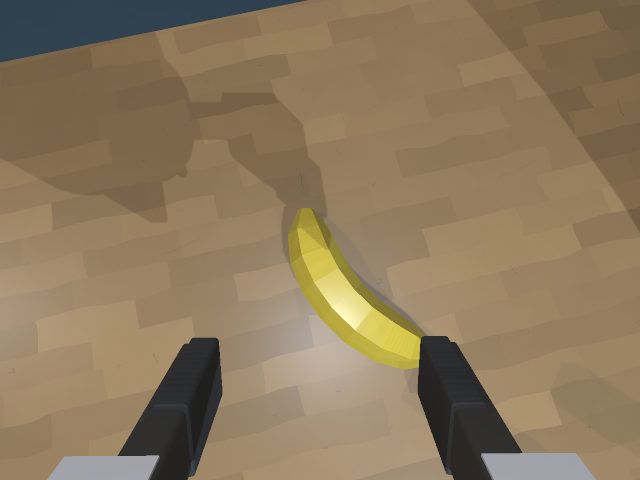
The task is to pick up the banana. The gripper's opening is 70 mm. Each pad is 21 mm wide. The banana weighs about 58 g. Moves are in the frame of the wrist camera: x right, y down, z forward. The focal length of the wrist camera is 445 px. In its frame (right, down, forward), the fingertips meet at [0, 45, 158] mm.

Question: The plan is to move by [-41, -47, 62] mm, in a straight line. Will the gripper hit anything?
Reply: No.

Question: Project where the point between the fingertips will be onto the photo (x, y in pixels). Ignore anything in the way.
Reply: [235, 235]

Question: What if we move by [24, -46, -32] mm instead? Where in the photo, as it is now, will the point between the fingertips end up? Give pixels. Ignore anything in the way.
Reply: [403, 237]

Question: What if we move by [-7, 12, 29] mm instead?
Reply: [302, 375]
